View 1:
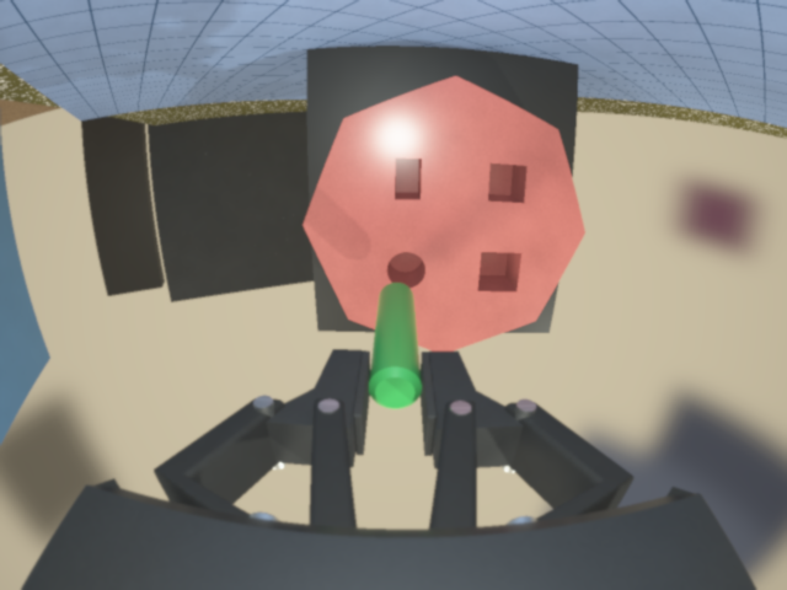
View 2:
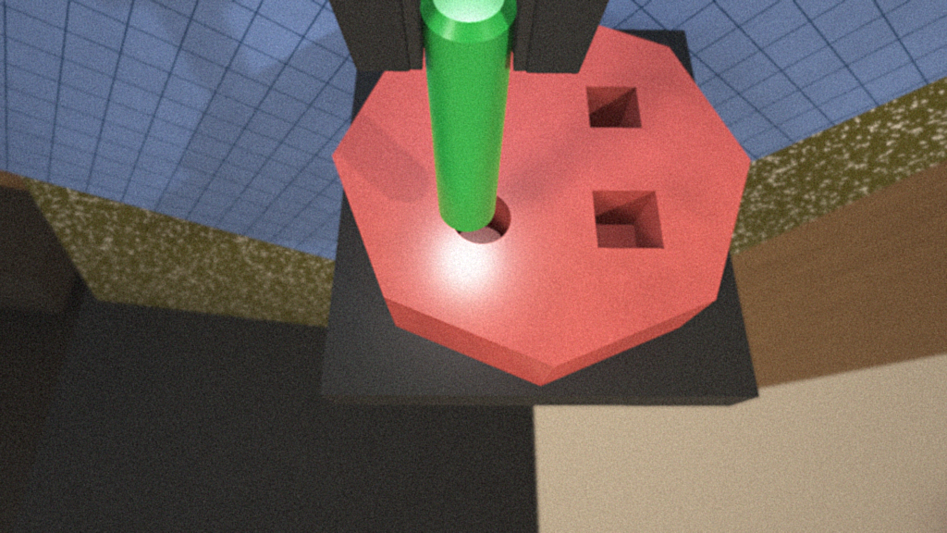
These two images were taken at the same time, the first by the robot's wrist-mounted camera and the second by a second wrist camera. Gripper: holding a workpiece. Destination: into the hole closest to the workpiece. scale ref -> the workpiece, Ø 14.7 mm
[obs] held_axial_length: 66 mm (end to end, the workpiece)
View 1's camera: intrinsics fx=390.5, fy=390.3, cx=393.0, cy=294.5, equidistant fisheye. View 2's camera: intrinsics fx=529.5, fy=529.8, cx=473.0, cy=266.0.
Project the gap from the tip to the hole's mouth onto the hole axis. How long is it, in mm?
15.7 mm
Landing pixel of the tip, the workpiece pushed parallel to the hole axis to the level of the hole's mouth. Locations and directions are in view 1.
[396, 283]
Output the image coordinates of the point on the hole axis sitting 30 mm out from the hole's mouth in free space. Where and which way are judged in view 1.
[407, 296]
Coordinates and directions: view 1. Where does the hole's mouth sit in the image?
[406, 270]
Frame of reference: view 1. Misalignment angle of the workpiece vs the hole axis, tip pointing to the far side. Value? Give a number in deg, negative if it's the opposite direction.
0
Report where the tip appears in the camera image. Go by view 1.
[396, 297]
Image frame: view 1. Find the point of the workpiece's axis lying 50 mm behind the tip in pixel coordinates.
[395, 361]
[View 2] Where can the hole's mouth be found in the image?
[481, 217]
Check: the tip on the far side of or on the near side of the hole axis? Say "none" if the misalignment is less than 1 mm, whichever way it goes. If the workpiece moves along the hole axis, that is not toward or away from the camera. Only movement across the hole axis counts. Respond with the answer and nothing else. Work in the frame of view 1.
Far side
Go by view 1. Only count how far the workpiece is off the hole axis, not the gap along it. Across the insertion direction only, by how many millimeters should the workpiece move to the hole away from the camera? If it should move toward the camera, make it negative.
-6.1 mm
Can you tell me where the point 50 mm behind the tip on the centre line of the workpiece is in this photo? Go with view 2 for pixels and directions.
[467, 72]
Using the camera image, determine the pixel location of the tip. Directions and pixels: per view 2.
[466, 210]
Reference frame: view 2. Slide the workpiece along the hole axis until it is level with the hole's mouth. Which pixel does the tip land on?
[466, 236]
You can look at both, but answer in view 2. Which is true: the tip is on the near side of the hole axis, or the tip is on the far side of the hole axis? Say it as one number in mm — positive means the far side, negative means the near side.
-6.4
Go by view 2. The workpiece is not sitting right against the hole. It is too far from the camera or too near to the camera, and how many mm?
Too near to the camera, by 6.4 mm.
